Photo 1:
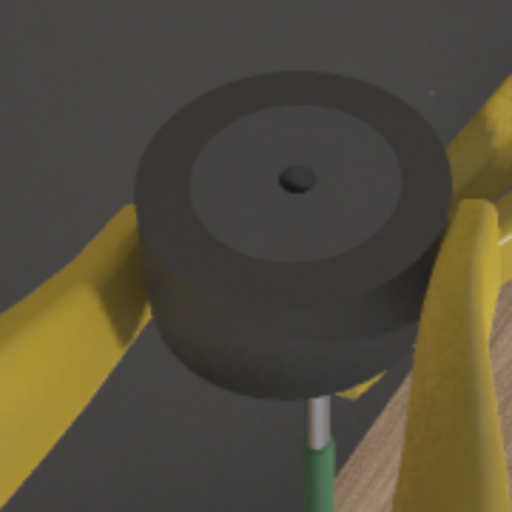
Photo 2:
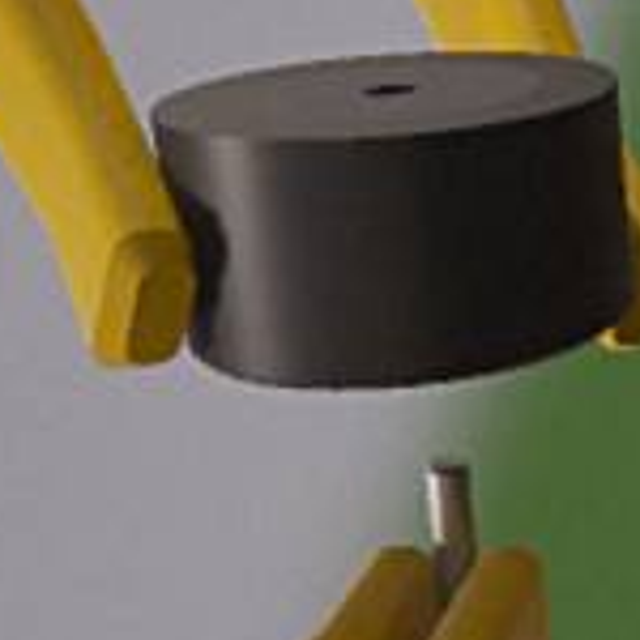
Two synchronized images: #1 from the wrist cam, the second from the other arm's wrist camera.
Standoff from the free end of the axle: 11 mm
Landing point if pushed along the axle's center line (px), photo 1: x=300, y=327
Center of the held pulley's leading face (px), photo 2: x=418, y=320
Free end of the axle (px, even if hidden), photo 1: x=315, y=292
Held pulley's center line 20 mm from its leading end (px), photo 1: x=297, y=182
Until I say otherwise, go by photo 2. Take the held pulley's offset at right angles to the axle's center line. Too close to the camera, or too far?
Too far.
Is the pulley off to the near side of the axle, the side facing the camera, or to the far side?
far
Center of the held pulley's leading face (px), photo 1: x=299, y=278
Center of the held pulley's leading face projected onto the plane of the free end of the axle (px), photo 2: x=429, y=438
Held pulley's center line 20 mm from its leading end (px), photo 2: x=391, y=98
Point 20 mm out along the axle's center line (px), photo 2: x=426, y=243
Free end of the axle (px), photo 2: x=447, y=461
